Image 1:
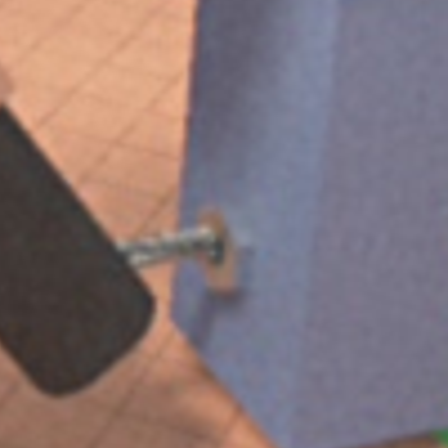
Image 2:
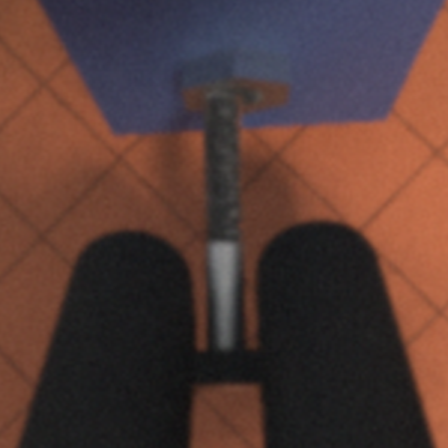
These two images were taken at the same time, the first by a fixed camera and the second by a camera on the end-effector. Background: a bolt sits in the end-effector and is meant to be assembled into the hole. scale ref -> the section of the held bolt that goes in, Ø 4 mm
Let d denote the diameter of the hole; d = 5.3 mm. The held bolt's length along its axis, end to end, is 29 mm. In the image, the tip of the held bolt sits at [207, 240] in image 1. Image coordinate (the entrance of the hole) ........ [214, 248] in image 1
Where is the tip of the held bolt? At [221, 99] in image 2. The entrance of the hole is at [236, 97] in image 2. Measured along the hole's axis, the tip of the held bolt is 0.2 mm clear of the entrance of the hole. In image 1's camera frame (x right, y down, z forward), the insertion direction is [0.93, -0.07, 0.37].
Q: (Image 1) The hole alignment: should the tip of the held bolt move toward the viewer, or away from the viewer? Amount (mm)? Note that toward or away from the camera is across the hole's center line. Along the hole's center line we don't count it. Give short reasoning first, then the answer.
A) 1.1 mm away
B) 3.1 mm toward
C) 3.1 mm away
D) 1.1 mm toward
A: Image 1: tip at [207, 240], hole at [214, 248]
Image 2: tip at [221, 99], hole at [236, 97]
Let g be the gap along the axis, d the offset away from image 1's camera, and s the offset downward in image 1
s ≈ -1.1 mm
In image 1 it looks 0.6 mm out along the axis: 0.9 g + 0.44 d = 0.6
In image 2 it looks -1.5 mm across the axis (right is positive): -0.83 d + 0.56 s = -1.5
Solving: g = 0.1 mm, d = 1.1 mm
So: D
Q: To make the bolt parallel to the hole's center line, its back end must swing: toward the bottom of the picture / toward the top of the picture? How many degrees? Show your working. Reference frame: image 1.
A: Tip at [207, 240]
10 mm back along its center line: [137, 252]
If it were straight, that would be at [137, 252]
The difference has a component of 0.8 px toward the top of the picture
At about 8.09 px/mm, that's 0.8 / 8.09 = 0.1 mm
Its back end leans asin(0.1 / 10) = 1° that way, so its tip points toward the bottom of the picture
So: down, 1 deg
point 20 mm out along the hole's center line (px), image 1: [71, 273]
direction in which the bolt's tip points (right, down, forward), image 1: [0.93, -0.07, 0.35]
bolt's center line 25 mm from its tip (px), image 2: [226, 350]
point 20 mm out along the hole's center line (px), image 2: [244, 297]
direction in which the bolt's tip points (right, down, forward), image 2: [-0.02, -1.00, 0.07]
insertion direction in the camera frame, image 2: [-0.03, -1.00, 0.07]
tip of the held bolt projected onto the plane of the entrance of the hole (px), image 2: [221, 97]
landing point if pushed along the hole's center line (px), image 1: [208, 240]
